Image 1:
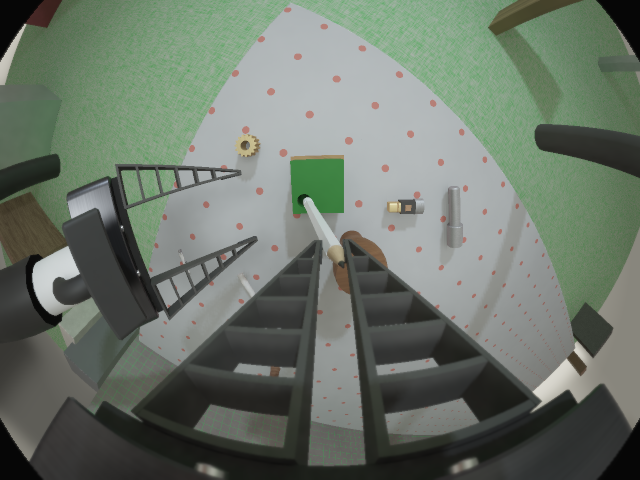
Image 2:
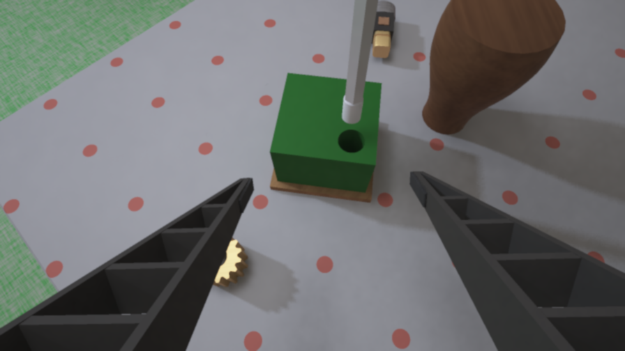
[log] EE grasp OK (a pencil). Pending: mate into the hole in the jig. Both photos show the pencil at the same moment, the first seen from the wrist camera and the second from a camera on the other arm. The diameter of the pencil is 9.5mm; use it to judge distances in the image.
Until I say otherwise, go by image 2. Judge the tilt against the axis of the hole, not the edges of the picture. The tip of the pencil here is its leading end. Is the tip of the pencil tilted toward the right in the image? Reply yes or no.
yes

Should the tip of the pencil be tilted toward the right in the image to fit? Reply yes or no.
no

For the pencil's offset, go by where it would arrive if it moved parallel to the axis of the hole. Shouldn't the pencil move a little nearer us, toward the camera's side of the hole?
Yes

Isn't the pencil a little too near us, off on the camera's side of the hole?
No

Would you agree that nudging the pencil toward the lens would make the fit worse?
No

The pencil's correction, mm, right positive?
2.3 mm

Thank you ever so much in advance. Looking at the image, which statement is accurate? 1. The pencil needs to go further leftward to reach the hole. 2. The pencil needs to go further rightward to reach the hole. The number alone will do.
2

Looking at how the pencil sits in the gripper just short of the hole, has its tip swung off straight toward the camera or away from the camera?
Its tip has swung 9° toward the camera.

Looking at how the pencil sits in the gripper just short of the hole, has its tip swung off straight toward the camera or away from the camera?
Its tip has swung 9° toward the camera.
